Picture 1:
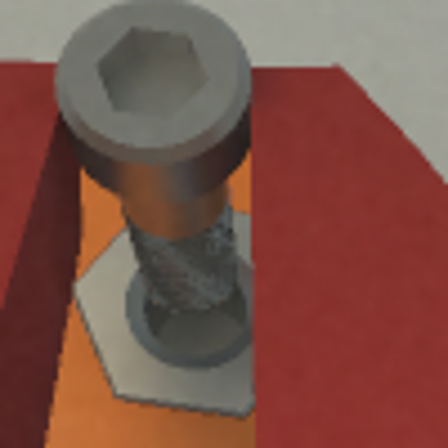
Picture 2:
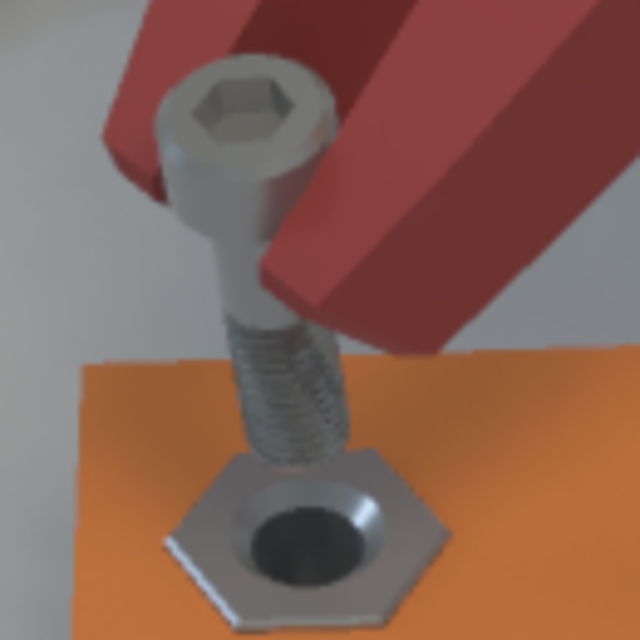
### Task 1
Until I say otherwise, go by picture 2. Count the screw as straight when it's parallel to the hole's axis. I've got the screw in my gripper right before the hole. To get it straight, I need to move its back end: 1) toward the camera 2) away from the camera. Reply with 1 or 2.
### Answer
2

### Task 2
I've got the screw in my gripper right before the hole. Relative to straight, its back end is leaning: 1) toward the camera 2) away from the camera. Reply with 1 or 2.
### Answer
1

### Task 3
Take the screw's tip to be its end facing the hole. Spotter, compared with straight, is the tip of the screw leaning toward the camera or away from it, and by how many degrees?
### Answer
Away from the camera, 6°

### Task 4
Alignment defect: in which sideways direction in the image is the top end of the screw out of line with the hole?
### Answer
Left

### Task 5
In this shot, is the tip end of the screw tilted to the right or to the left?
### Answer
It's tilted to the right.
